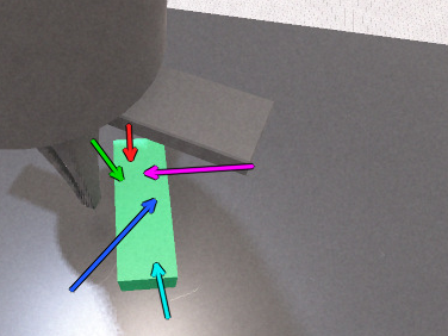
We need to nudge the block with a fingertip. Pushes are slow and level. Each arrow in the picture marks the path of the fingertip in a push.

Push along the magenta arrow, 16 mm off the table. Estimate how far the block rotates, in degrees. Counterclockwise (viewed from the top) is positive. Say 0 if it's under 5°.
19
